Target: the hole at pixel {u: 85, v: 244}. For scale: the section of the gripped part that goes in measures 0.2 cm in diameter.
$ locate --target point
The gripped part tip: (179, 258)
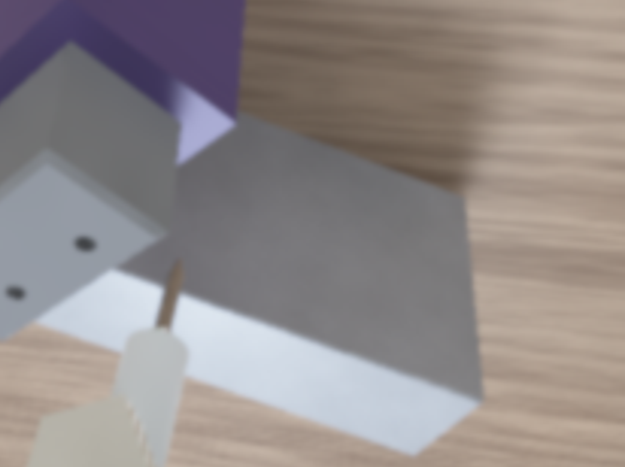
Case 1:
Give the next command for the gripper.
Tilt the gripped part's back end 5.6° right and 2.7° to the far side, pivoting on its tip. Shift the gripped part 12.1 mm left and 19.0 mm to the far side. Then slide it straight in.
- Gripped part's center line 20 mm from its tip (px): (147, 389)
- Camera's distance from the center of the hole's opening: 16.8 cm
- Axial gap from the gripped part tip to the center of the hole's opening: 16.9 mm
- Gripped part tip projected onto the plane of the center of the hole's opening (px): (190, 158)
